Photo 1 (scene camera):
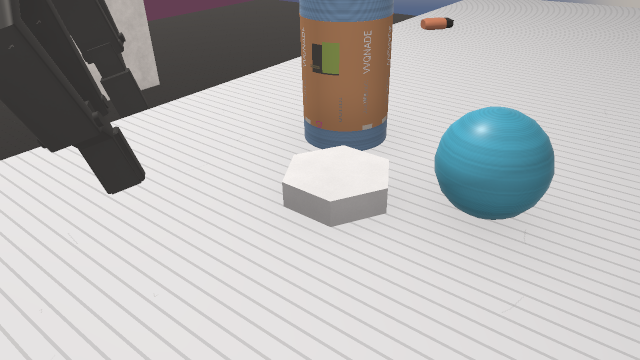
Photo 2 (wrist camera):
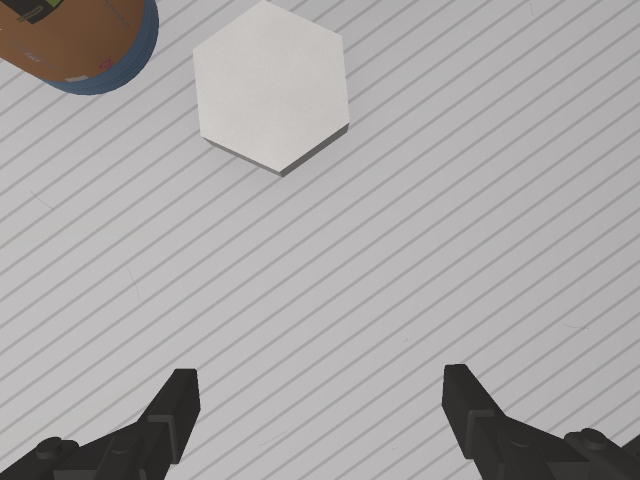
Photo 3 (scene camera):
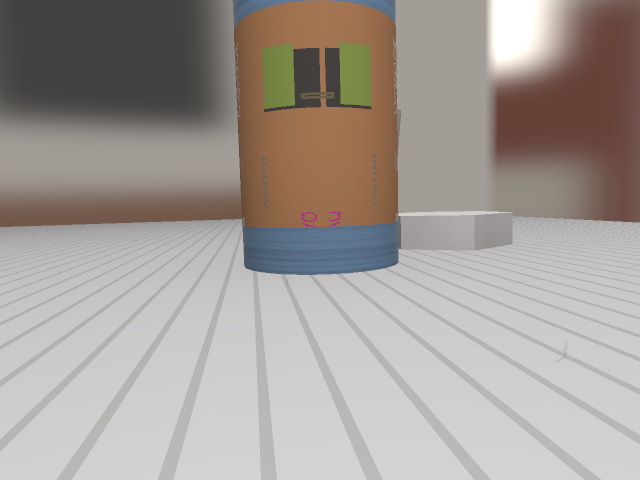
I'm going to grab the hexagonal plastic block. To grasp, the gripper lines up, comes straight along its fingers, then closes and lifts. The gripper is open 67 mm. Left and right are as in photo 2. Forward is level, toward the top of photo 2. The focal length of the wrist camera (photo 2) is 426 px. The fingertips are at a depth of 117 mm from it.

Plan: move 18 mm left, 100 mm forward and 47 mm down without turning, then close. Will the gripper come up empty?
No

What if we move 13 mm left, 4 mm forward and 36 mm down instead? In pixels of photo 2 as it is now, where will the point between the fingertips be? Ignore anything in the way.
(284, 341)

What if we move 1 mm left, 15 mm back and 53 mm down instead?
(317, 376)
